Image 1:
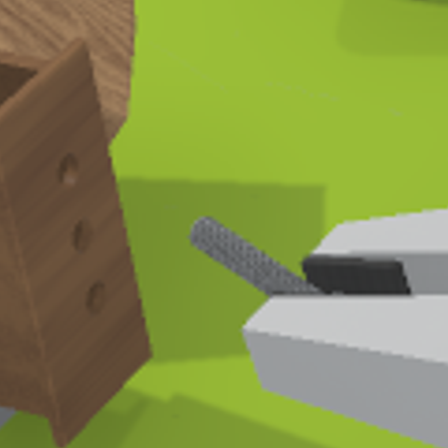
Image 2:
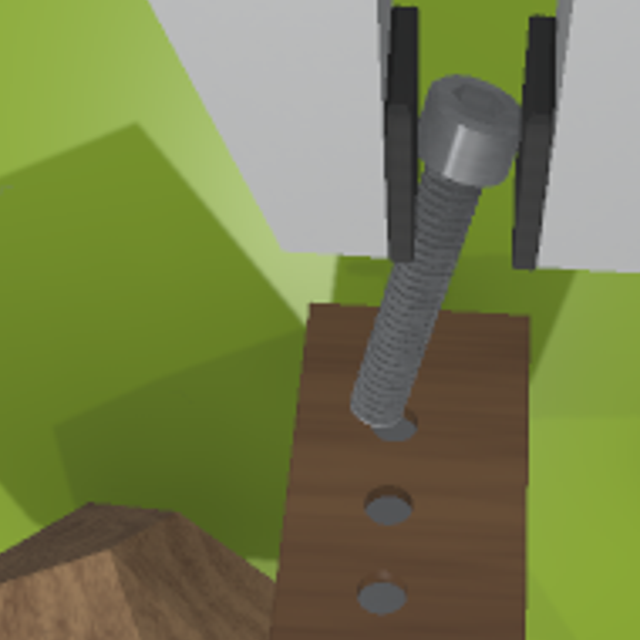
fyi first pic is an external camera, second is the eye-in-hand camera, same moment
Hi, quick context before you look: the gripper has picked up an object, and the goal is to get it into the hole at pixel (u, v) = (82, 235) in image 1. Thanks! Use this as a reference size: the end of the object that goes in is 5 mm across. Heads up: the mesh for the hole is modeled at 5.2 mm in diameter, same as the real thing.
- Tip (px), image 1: [200, 230]
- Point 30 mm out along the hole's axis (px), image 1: [257, 275]
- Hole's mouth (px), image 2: [388, 504]
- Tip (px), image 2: [375, 410]
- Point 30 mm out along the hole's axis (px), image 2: [384, 294]
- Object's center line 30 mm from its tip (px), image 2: [478, 106]
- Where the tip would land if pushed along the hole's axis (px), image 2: [379, 545]
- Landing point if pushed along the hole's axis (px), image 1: [78, 203]

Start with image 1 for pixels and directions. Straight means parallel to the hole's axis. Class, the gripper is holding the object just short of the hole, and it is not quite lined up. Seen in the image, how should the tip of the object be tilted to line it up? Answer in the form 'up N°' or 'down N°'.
down 18°

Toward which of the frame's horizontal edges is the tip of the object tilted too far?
Toward the top edge

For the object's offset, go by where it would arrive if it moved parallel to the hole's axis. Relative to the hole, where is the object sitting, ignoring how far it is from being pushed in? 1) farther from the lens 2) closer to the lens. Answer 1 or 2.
2

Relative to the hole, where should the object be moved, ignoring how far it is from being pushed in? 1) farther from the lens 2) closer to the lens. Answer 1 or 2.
1

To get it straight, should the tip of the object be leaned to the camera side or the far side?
Lean it 5° to the camera side.

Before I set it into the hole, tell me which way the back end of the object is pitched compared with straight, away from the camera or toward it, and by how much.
Toward the camera by 5°

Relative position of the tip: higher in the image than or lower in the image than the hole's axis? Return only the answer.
Higher

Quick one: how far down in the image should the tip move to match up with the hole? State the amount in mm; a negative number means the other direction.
5

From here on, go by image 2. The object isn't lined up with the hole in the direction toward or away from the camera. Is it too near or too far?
Too near
